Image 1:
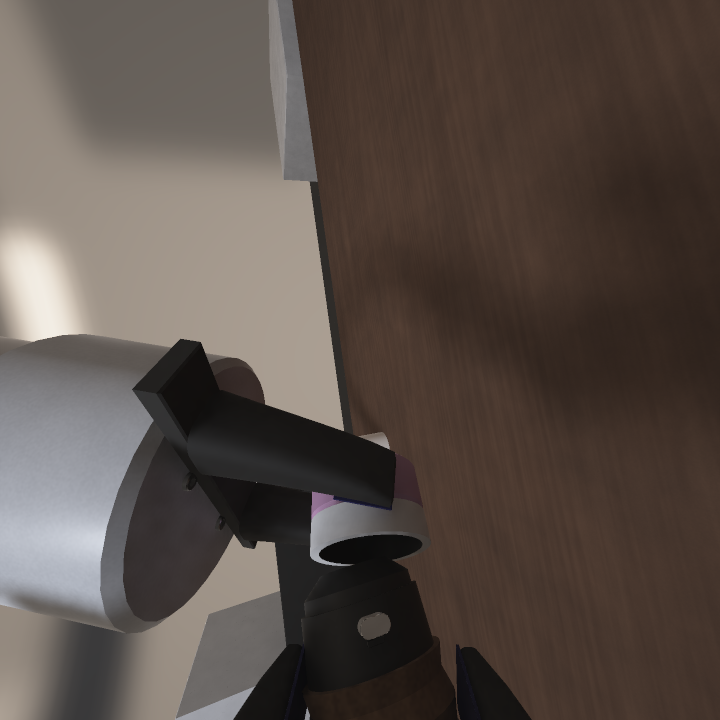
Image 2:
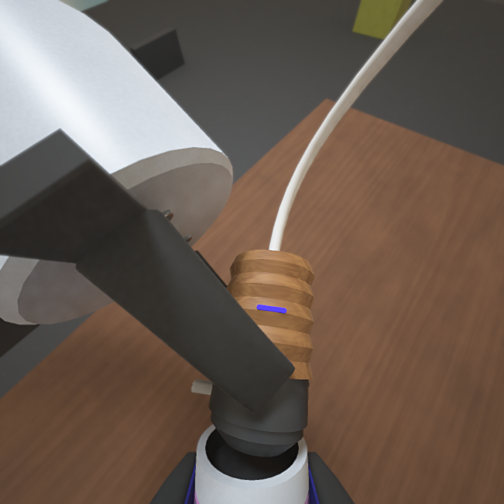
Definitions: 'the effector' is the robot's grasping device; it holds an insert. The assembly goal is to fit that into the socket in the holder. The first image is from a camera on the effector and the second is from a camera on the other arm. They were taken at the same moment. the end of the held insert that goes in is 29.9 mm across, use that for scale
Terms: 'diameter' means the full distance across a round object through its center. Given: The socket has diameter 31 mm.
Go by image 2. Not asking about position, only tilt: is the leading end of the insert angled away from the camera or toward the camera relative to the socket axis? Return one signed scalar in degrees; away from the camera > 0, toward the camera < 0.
-11
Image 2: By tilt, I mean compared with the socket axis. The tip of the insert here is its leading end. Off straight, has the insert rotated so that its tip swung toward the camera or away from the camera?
Toward the camera
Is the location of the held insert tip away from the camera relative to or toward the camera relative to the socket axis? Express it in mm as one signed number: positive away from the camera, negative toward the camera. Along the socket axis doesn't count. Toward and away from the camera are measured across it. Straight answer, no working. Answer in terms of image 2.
-5
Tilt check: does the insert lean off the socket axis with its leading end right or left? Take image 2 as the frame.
Left
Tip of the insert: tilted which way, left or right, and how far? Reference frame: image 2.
8° to the left
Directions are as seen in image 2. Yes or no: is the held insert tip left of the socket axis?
No
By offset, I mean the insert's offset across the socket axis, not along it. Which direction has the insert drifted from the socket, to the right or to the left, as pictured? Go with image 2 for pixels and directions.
It has drifted to the right.
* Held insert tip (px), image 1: (353, 566)
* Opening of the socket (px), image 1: (371, 551)
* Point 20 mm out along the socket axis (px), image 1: (379, 643)
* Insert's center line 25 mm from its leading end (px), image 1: (378, 689)
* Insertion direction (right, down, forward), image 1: [-0.08, -0.69, 0.72]
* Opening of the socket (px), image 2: (251, 441)
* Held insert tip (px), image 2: (254, 440)
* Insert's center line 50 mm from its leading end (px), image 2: (270, 286)
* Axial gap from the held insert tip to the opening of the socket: 3 mm
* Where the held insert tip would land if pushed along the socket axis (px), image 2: (254, 453)
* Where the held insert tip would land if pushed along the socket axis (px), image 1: (352, 553)
